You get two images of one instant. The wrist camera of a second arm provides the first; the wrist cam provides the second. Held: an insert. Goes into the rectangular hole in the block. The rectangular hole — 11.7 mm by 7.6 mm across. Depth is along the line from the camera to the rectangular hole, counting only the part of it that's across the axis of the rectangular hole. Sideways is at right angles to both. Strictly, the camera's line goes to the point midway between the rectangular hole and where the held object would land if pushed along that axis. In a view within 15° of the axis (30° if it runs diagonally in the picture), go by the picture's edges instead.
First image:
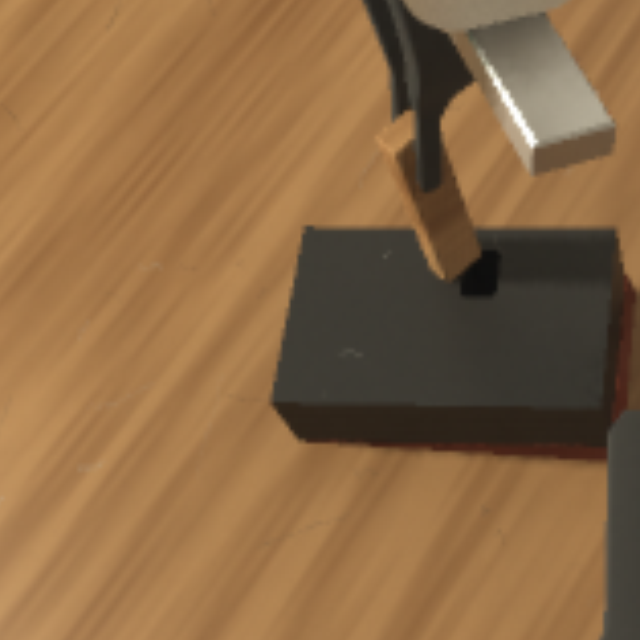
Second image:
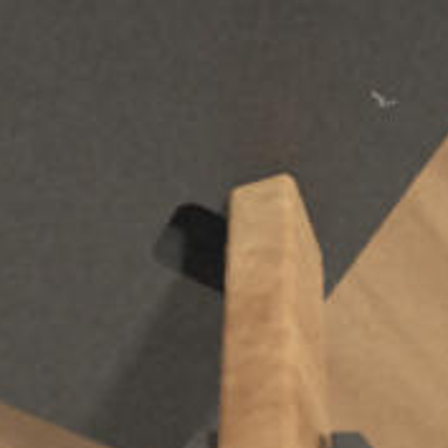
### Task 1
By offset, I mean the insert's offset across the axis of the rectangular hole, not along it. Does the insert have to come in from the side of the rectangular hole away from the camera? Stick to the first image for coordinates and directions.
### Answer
Yes

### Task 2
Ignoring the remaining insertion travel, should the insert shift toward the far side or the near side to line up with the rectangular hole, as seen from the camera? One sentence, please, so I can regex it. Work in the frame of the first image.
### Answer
It should shift toward the near side.
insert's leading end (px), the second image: (276, 226)
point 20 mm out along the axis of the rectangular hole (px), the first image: (459, 214)
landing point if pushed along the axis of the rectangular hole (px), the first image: (456, 261)

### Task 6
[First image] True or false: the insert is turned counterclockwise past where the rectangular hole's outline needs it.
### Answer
False

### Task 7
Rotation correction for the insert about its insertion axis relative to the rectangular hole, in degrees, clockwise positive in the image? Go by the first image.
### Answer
-41
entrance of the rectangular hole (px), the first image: (480, 273)
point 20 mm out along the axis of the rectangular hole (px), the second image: (212, 391)
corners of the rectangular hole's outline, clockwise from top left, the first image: (466, 249), (501, 249), (495, 298), (459, 297)
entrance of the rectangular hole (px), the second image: (220, 254)
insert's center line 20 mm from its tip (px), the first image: (433, 201)
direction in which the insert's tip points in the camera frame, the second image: [0.00, -0.73, 0.68]
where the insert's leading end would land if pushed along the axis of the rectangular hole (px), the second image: (276, 225)

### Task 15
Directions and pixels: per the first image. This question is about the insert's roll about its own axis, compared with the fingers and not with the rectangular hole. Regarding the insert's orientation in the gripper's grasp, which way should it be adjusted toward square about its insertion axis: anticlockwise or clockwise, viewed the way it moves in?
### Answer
Clockwise

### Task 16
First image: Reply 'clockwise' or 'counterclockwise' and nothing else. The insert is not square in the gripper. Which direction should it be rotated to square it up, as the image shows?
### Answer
clockwise
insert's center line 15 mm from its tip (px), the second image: (276, 325)
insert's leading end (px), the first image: (456, 260)

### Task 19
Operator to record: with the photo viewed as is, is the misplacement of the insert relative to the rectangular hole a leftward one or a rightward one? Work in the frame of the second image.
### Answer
Rightward

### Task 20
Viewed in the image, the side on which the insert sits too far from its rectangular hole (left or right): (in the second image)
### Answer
Right
